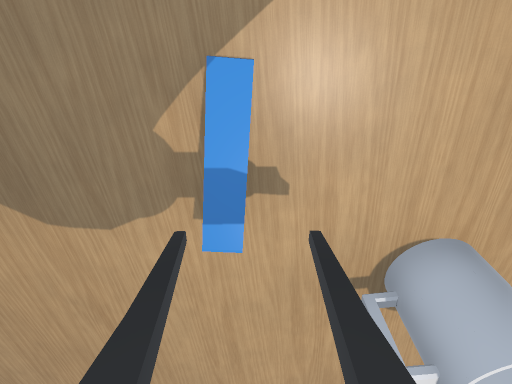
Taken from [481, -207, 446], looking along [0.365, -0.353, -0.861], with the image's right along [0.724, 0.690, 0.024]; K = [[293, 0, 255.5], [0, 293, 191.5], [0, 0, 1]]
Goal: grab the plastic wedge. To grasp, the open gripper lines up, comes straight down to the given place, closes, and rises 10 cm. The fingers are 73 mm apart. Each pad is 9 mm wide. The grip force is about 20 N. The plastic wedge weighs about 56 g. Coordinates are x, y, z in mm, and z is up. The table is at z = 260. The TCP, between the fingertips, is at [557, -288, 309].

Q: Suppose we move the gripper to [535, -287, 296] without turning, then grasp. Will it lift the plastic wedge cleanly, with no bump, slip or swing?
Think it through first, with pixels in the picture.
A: Open fingertips: [161, 201] and [282, 201]
Their height above the table: 36 mm
Way in: clear.
Between the pads: nothing. They close 10 mm short of it.
Answer: No.
